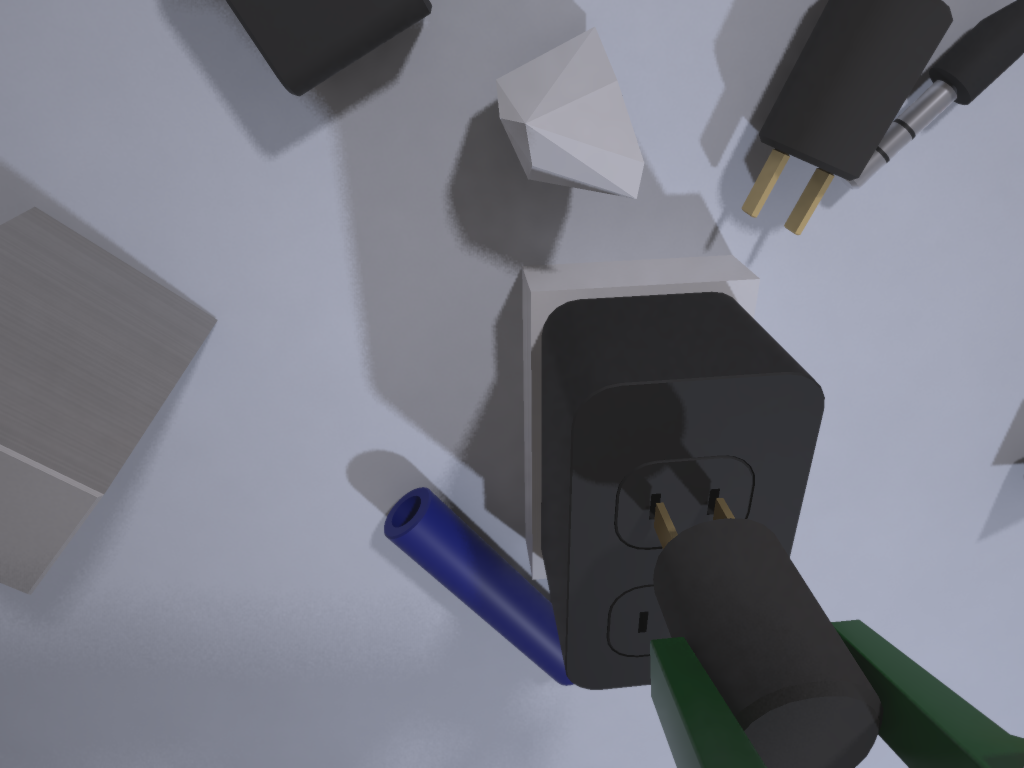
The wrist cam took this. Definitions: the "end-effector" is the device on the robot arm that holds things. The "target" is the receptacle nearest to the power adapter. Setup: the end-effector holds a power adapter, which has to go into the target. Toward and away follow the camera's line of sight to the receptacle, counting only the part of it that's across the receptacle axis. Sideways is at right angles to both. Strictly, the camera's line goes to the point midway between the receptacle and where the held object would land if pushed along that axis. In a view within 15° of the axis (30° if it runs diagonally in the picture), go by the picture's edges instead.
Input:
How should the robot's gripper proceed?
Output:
It's lined up and straight, so guide it straight in.
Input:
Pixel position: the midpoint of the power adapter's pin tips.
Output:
(687, 511)
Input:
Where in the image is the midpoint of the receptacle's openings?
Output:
(684, 504)
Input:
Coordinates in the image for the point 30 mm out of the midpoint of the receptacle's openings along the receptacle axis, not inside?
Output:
(738, 613)
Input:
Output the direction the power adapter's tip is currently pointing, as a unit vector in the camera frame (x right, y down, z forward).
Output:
[-0.10, -0.48, 0.87]
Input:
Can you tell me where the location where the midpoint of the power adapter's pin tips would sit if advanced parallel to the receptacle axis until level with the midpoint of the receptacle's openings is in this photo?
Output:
(684, 504)
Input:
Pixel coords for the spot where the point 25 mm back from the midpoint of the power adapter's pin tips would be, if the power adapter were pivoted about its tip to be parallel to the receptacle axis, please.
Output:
(732, 601)
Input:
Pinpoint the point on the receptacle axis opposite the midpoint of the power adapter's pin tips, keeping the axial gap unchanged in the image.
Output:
(687, 511)
